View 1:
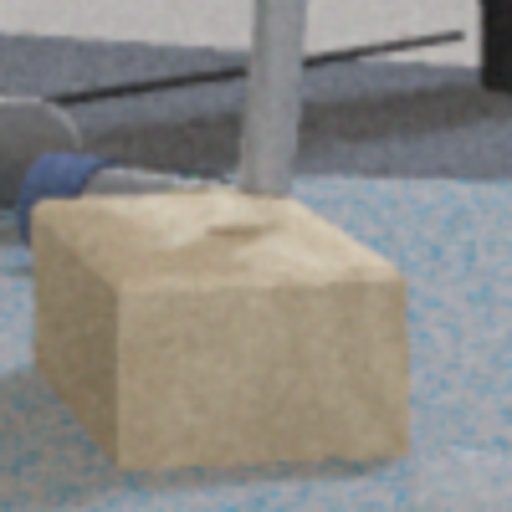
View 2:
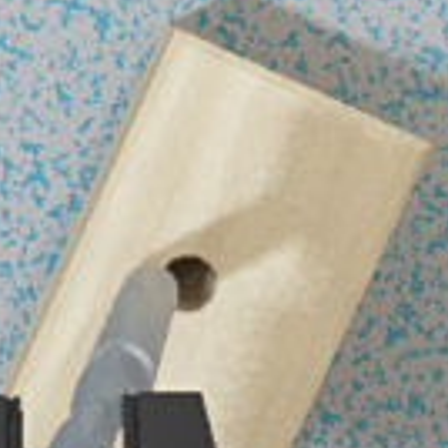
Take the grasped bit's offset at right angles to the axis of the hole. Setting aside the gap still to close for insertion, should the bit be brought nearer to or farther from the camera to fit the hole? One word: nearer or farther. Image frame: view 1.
nearer
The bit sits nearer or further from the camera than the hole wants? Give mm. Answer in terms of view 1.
Further, 3.4 mm.
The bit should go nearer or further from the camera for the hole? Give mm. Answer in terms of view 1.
Nearer, 3.4 mm.
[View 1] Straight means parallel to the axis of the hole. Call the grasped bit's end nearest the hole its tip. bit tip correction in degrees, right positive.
6
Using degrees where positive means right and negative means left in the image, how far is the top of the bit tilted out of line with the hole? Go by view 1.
6°
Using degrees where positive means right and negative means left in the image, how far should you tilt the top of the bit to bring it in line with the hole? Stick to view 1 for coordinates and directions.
-6°
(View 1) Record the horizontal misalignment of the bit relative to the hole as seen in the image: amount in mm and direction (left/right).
4.4 mm right
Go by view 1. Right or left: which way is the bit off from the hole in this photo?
It's off to the right.
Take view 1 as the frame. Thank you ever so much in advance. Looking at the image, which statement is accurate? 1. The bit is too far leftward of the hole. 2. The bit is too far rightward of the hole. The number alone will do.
2
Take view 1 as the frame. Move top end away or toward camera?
toward
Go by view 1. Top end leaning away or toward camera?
away
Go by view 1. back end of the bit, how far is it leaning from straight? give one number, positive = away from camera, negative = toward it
+5°
